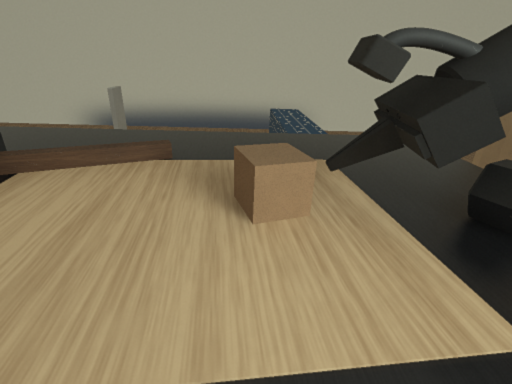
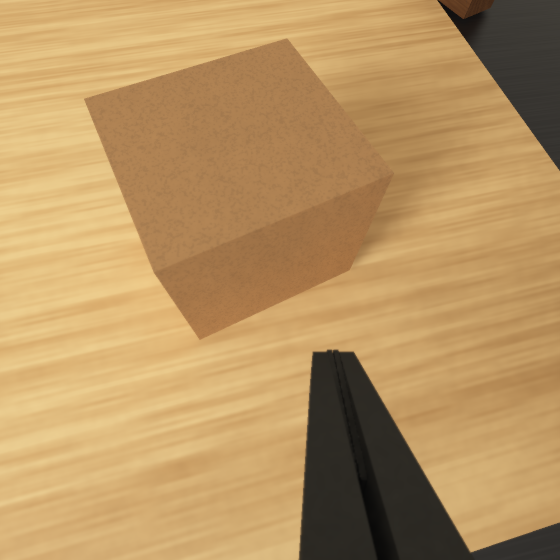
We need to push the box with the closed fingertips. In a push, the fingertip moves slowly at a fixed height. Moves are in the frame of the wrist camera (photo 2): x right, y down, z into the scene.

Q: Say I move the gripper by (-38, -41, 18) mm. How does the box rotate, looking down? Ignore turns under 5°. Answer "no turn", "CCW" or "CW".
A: CW

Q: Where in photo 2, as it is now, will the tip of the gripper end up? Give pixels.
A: (190, 207)

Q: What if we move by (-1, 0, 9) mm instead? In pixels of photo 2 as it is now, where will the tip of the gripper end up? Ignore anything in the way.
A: (321, 356)

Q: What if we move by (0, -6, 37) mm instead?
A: (315, 321)
